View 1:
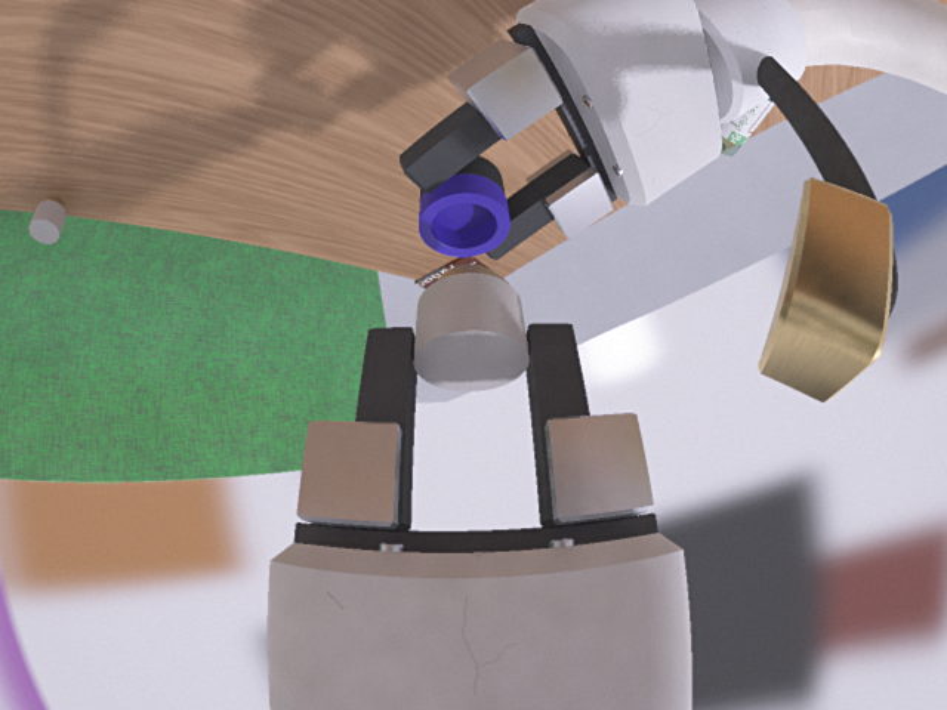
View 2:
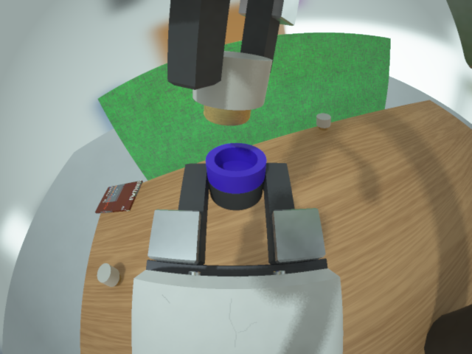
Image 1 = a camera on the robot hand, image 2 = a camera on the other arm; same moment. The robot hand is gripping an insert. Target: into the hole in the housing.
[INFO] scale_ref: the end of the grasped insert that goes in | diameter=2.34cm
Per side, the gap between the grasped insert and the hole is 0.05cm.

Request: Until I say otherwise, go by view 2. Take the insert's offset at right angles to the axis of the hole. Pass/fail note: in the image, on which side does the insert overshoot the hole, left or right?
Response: Left
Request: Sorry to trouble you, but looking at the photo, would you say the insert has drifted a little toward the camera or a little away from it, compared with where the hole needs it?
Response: away
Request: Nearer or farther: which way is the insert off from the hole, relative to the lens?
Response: Farther
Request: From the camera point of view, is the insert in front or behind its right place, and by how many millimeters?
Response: Behind, 2.8 mm
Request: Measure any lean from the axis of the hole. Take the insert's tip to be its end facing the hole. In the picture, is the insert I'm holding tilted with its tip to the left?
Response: Yes
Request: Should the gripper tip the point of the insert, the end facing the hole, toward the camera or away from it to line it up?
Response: Toward the camera
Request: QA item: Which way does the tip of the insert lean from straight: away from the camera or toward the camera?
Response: The tip leans 3° away from the camera.
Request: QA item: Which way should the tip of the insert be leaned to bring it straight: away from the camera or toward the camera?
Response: The tip should be leaned 3° toward the camera.
